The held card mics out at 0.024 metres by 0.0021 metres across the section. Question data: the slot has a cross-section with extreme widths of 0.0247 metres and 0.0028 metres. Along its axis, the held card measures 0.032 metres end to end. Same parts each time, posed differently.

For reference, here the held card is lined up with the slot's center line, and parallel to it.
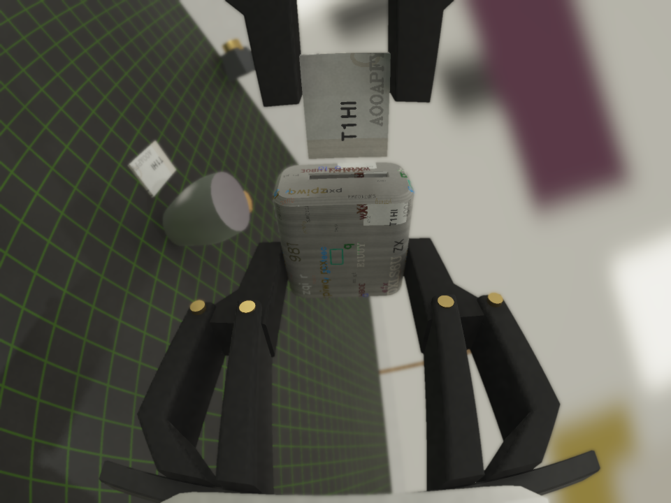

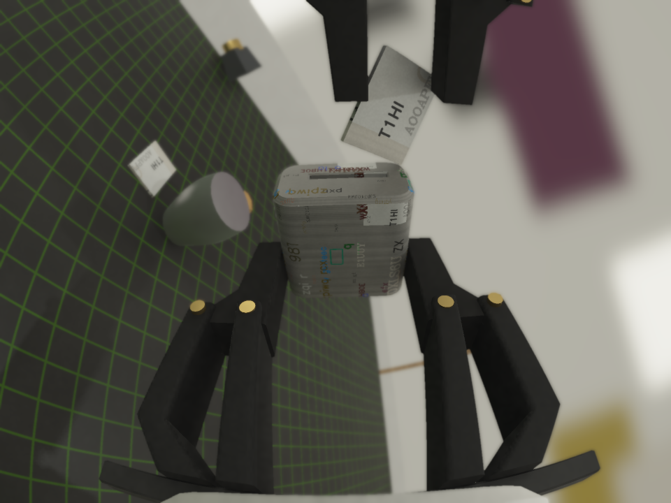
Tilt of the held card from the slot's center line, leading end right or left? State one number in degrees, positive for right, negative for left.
-24

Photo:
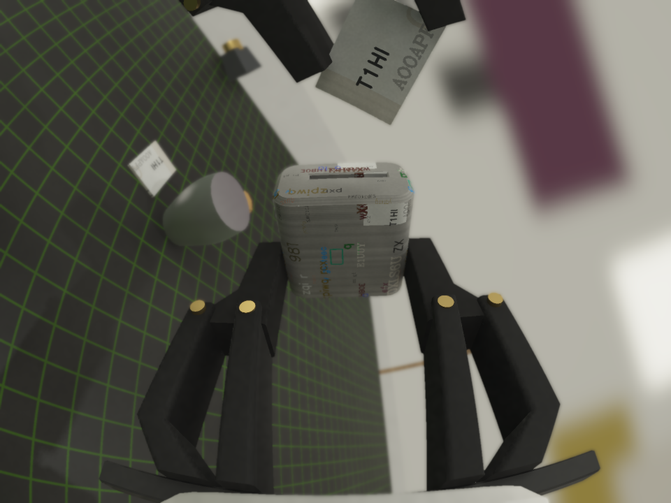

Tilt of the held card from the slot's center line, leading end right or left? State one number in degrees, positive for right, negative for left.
-26
